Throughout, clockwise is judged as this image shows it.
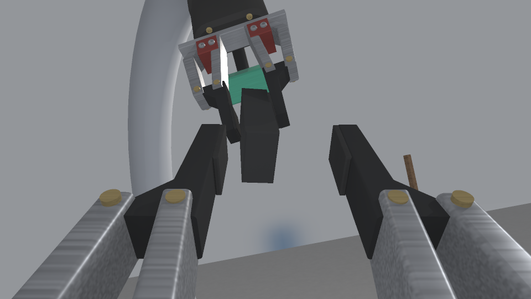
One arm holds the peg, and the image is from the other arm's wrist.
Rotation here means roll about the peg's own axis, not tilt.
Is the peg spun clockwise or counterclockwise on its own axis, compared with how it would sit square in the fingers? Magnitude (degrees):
22° clockwise
